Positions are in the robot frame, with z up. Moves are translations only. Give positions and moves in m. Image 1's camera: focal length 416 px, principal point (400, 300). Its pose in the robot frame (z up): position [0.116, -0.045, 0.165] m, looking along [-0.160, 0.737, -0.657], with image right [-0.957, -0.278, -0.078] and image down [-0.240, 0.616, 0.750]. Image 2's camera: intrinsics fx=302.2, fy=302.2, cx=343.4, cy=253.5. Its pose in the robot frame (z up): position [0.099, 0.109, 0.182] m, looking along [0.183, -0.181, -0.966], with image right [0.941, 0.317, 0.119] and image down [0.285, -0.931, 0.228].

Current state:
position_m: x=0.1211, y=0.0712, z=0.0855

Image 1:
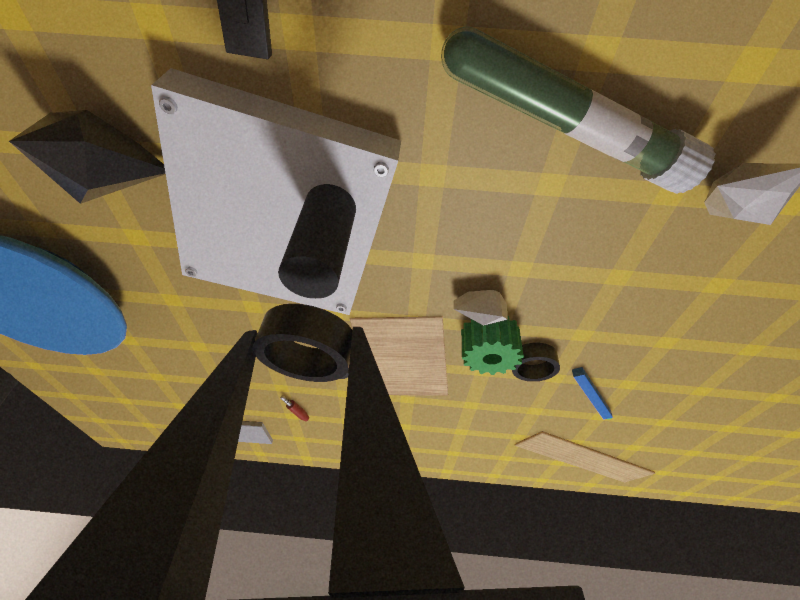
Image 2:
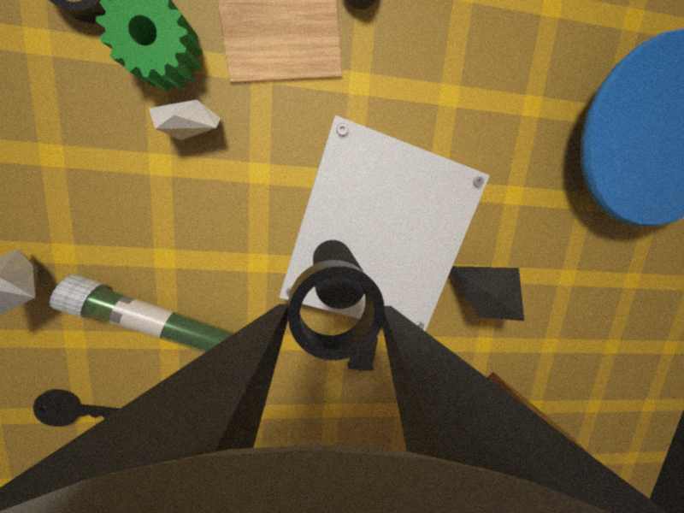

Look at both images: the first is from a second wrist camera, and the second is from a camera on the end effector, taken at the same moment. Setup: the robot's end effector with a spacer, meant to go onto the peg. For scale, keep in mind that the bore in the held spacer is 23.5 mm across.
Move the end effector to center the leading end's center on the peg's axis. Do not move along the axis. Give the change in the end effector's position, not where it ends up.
x=0.0056, y=0.0006, z=0.0000
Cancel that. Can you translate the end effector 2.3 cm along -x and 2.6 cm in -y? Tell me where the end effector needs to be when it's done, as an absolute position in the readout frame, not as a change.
x=0.0981, y=0.0452, z=0.0855
